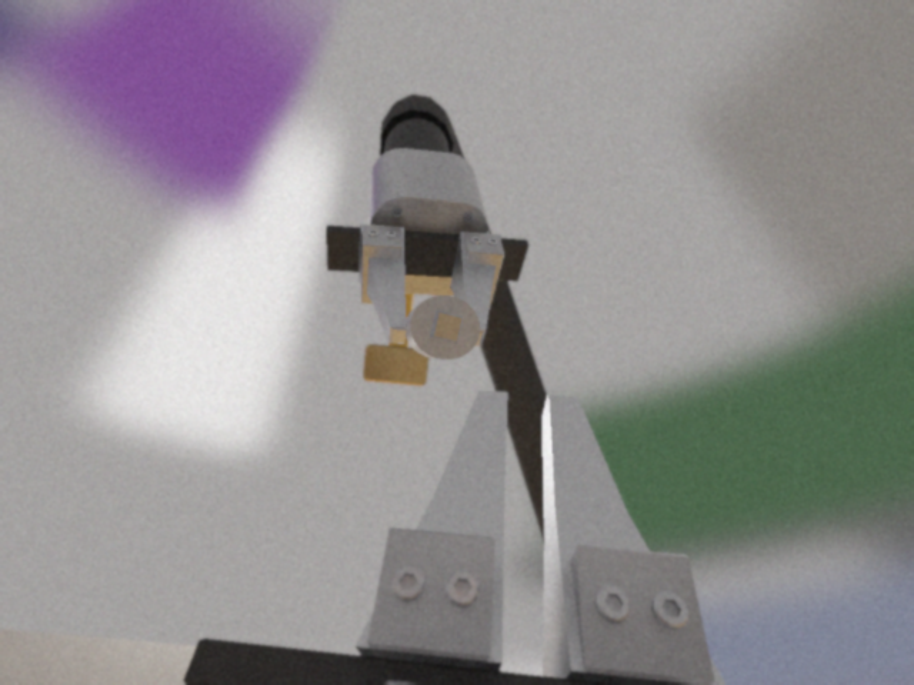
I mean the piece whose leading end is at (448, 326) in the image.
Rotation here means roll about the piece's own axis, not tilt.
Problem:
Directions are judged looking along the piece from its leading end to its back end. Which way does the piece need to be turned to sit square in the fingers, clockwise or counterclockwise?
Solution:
counterclockwise
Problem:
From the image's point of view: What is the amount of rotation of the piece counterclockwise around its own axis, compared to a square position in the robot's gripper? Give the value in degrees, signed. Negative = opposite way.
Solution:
-12
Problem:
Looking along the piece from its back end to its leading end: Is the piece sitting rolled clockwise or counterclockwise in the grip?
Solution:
counterclockwise
